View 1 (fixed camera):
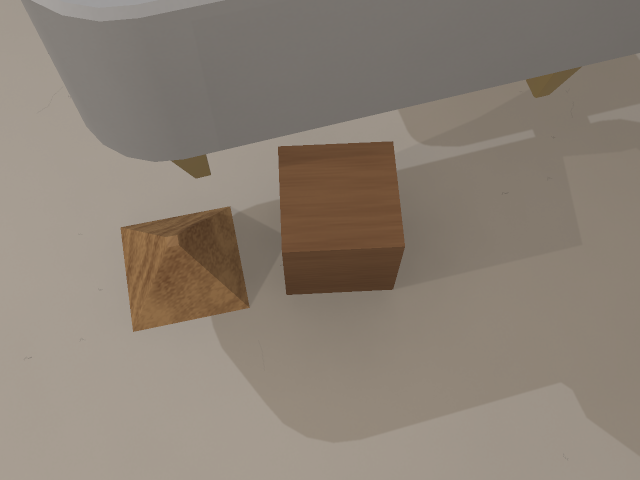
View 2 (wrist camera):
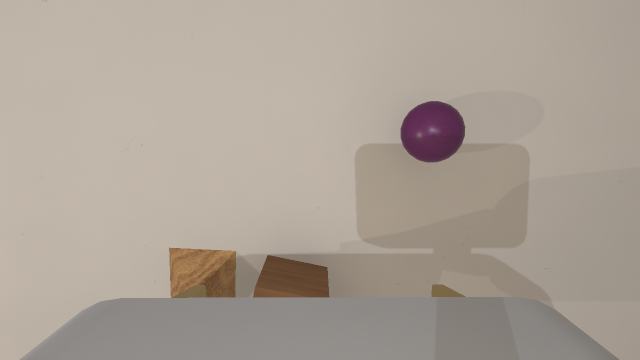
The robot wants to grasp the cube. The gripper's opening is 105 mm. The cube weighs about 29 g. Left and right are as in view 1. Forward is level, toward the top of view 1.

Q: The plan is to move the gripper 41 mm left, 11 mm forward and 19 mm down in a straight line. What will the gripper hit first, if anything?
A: Nothing
